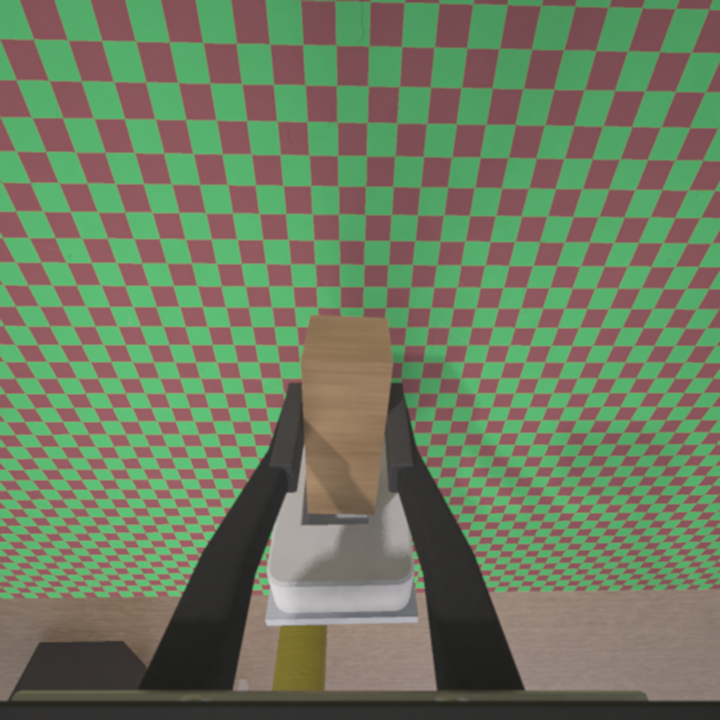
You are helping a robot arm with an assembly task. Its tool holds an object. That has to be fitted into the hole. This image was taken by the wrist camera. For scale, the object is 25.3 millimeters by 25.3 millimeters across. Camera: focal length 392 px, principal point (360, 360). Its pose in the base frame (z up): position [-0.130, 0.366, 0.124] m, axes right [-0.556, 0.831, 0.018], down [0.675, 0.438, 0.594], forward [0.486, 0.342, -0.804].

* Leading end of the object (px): (342, 486)
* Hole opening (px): (336, 494)
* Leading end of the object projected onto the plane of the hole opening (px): (342, 491)
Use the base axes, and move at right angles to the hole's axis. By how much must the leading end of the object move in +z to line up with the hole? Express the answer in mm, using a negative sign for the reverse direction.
+1.5
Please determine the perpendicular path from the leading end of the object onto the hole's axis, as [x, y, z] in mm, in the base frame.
[1.4, -2.1, 1.5]
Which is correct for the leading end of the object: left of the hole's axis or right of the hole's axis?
Right
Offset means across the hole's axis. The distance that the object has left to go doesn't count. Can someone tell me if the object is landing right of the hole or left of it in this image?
It's landing right of it.
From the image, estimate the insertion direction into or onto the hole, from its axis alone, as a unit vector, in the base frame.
[0.83, 0.56, 0.00]
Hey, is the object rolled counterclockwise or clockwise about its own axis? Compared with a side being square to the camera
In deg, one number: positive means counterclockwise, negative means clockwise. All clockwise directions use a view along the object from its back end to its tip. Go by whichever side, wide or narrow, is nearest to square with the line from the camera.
0
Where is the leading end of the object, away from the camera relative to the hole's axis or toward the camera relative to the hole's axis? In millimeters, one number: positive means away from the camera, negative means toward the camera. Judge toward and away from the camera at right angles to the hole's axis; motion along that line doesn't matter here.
+1.4
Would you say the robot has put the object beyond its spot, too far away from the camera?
Yes
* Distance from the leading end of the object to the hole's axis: 2.9 mm
